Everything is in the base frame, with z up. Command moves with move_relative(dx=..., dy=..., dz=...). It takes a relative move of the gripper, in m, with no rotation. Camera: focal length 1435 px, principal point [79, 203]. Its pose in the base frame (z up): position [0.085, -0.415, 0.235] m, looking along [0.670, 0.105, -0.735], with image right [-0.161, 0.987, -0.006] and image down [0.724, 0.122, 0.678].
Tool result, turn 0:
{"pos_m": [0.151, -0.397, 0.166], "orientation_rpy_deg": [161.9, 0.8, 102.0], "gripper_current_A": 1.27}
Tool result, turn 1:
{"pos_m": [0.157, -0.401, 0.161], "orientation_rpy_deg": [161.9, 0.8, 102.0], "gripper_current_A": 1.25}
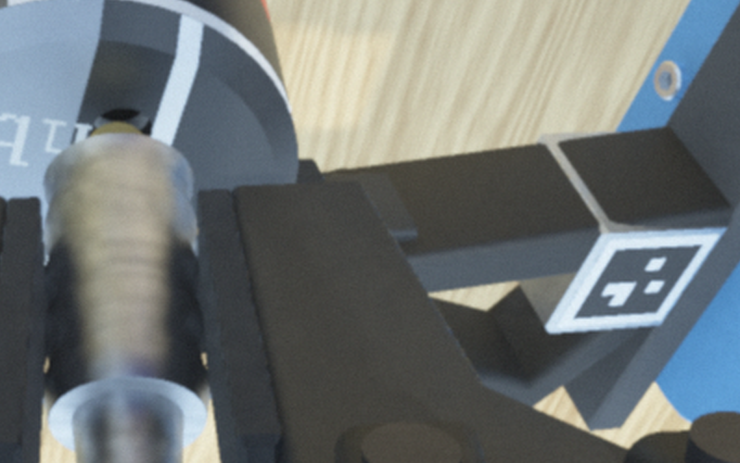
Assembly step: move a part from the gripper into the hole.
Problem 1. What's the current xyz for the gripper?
[0.157, -0.401, 0.161]
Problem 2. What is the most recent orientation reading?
[161.9, 0.8, 102.0]
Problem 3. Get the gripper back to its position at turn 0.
move_relative(dx=-0.006, dy=0.004, dz=0.005)
